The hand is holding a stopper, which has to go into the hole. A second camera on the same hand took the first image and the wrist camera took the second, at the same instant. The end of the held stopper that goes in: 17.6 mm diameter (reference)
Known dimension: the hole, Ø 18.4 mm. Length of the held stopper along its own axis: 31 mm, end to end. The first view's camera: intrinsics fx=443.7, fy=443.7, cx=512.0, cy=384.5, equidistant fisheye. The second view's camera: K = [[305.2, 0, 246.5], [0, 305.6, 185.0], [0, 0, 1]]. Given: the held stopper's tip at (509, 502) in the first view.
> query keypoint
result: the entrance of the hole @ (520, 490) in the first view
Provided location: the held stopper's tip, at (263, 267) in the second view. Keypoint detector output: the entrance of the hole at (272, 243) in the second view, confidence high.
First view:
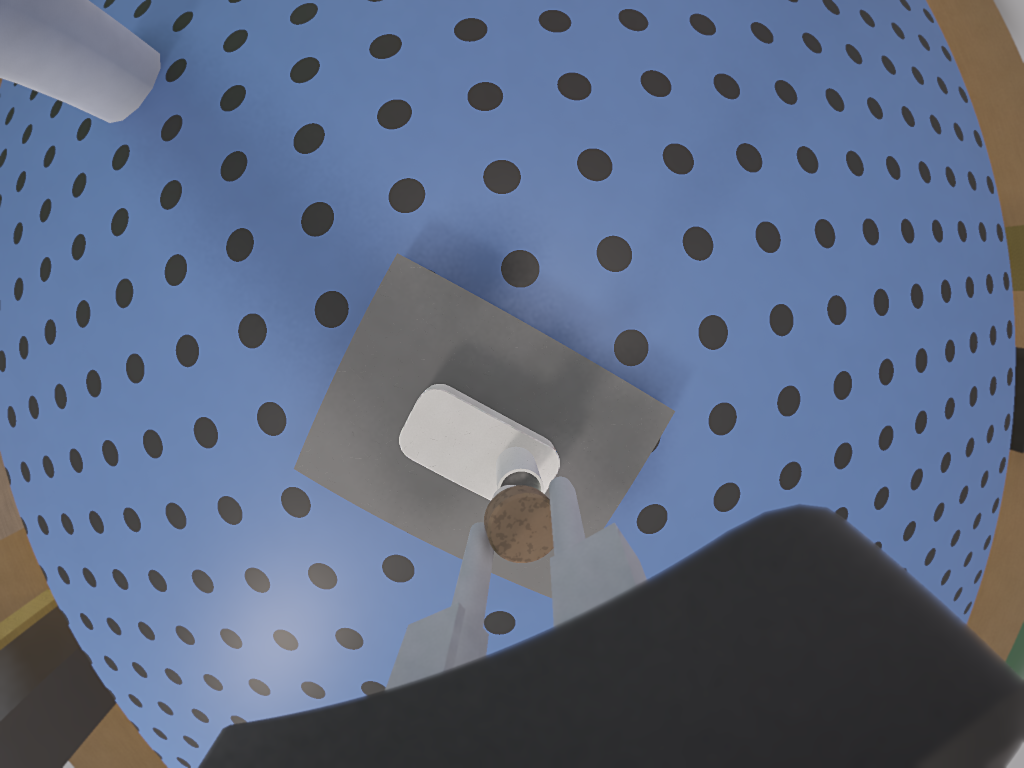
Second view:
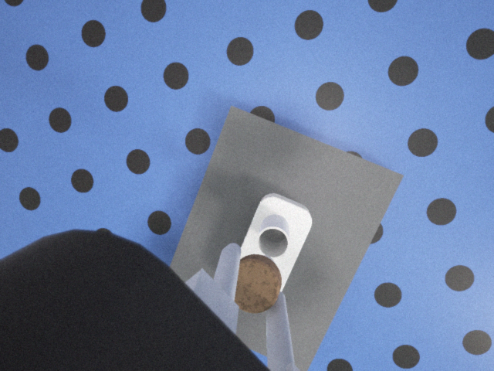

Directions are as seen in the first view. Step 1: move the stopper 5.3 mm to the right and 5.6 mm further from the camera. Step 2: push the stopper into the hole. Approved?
No. Tilt the stopper's rear end 8° to the left and 4° further from the camera, pivoting on its tip. Then make that move, and push it straight in.
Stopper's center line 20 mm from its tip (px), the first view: (519, 518)
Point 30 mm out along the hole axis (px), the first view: (526, 518)
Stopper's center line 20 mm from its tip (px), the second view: (256, 279)
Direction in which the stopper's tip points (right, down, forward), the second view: [0.23, -0.01, 0.97]
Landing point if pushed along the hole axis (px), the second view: (266, 253)
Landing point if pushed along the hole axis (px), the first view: (506, 481)
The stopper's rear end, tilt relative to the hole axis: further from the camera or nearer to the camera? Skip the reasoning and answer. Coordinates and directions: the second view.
Nearer
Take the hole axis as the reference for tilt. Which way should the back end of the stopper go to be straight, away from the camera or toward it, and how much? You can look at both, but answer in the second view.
Away from the camera, 5 degrees.
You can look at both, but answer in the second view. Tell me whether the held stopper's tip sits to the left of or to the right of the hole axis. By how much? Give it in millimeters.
3.0 mm left
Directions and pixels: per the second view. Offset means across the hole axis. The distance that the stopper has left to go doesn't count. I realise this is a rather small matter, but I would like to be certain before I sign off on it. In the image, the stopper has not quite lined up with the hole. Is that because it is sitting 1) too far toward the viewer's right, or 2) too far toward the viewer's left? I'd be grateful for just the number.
2
